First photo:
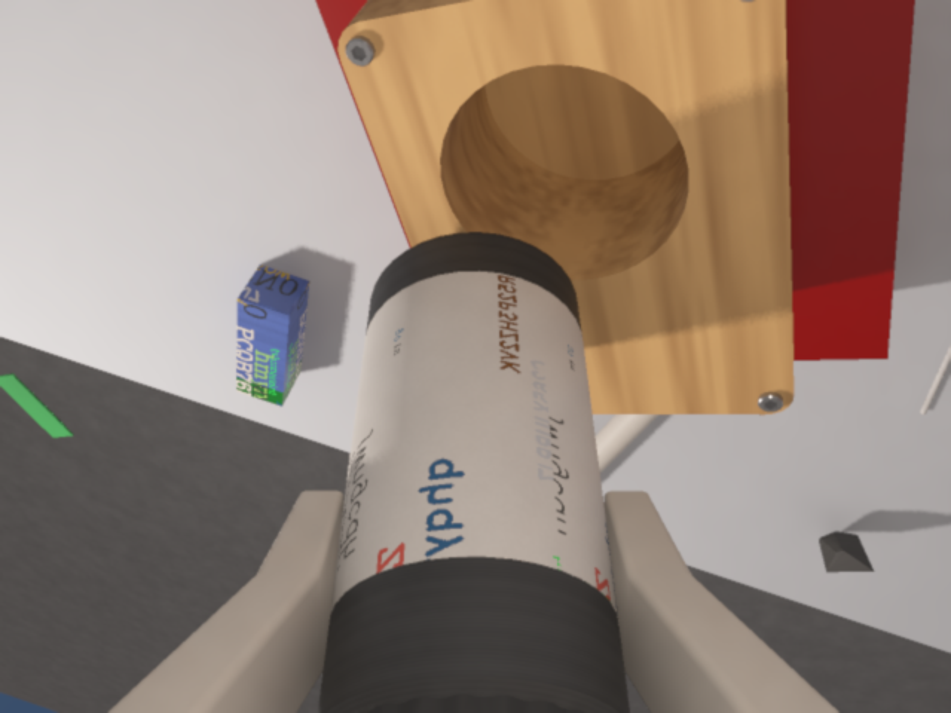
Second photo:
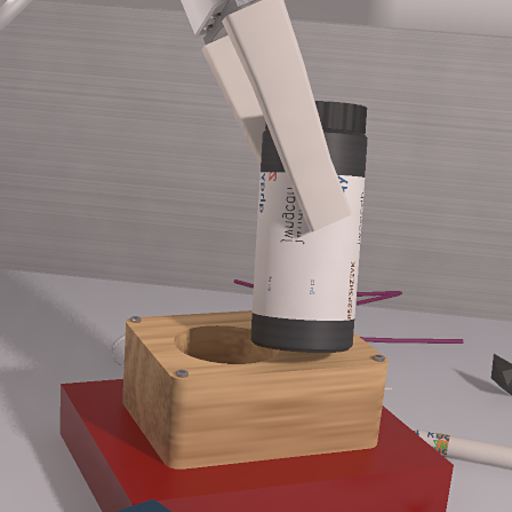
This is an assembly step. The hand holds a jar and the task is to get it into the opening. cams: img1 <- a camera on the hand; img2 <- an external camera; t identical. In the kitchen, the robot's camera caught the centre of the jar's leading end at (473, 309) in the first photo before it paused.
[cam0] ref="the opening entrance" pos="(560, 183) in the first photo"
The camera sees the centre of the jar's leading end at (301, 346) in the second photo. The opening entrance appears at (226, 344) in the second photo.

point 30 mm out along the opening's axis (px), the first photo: (533, 270)
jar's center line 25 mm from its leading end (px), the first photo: (473, 386)
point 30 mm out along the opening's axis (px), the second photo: (231, 287)
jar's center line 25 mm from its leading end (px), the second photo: (304, 295)
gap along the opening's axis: 6.8 mm
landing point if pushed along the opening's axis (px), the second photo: (299, 359)
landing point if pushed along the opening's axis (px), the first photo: (480, 291)

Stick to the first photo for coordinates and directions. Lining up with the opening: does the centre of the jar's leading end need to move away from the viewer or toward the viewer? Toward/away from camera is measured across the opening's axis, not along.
toward

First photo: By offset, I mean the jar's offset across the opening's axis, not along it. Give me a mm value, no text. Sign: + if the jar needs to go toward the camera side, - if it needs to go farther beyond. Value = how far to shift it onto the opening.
37.4

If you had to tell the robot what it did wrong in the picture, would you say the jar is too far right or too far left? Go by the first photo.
I'd say it's too far left.

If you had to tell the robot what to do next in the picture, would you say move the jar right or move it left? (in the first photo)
I'd say move it right.

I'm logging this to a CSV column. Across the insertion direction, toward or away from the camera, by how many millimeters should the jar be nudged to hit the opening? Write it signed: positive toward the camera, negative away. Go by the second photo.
-11.6

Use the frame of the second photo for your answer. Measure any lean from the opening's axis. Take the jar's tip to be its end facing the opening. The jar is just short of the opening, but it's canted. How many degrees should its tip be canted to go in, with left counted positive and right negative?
+2°

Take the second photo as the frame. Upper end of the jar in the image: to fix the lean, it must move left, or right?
right
